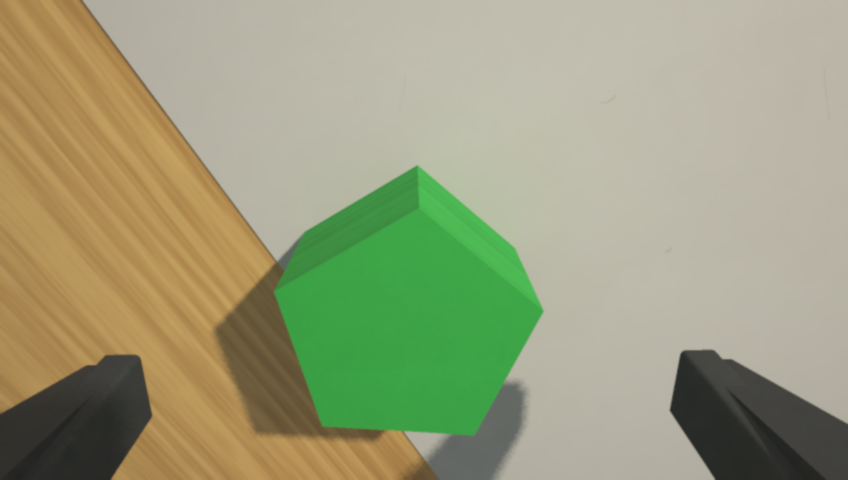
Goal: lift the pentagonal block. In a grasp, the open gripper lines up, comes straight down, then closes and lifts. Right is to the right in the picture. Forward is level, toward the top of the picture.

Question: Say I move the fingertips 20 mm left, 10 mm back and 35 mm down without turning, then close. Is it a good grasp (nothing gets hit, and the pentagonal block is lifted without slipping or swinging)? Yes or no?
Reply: Yes
